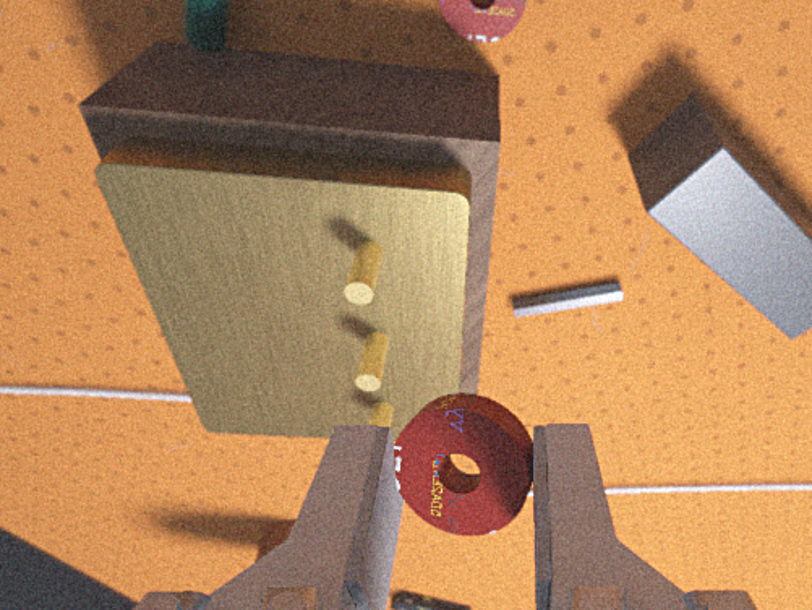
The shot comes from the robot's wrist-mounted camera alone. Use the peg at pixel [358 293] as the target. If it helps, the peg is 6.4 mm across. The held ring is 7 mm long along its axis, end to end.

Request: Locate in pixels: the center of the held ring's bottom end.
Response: [470, 455]

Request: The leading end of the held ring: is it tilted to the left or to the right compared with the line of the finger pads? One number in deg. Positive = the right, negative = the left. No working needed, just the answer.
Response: 12

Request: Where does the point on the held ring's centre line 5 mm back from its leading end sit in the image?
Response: [461, 469]

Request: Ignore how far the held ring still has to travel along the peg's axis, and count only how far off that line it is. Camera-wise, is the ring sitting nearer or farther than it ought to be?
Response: nearer

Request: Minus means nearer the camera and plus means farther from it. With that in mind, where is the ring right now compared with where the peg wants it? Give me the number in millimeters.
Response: -7.9 mm

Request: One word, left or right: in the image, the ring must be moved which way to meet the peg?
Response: left

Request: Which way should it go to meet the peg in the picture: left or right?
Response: Left

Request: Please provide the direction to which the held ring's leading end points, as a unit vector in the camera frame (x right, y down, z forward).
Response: [0.21, -0.30, 0.93]

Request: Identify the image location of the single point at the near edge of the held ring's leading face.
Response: [491, 398]

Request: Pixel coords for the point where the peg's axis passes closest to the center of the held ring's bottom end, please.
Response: [314, 464]

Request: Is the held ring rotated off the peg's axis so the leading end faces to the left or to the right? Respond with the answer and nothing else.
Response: right

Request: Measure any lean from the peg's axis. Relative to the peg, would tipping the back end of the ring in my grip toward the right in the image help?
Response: Yes

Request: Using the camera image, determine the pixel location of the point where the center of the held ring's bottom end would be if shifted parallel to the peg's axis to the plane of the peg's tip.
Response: [476, 285]

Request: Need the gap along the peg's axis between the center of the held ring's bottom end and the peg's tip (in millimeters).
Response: 45.8 mm

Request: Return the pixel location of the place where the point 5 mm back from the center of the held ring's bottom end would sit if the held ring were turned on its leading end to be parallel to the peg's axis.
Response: [469, 480]

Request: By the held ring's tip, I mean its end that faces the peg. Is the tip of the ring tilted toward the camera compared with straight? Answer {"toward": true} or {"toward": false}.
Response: {"toward": false}

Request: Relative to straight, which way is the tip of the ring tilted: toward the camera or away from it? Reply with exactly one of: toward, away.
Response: away
